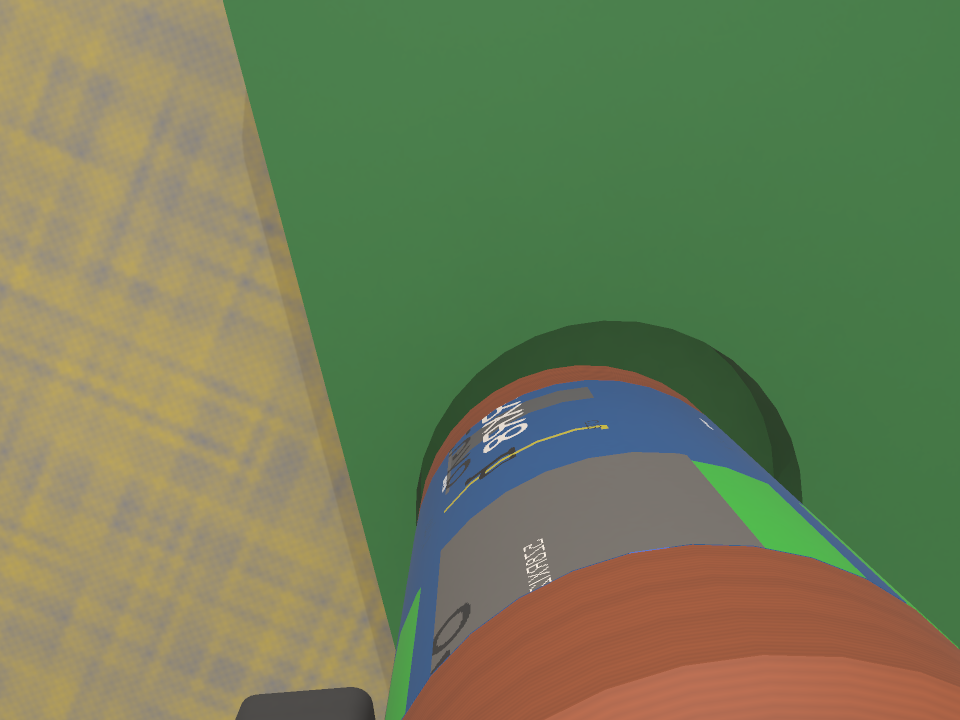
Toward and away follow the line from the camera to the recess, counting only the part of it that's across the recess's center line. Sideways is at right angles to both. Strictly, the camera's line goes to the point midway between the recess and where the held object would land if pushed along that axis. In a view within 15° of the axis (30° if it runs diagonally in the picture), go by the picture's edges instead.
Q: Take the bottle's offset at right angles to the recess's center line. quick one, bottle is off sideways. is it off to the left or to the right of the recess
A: to the left
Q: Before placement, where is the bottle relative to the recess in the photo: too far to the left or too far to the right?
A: It's too far to the left.
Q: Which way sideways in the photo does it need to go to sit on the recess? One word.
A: right
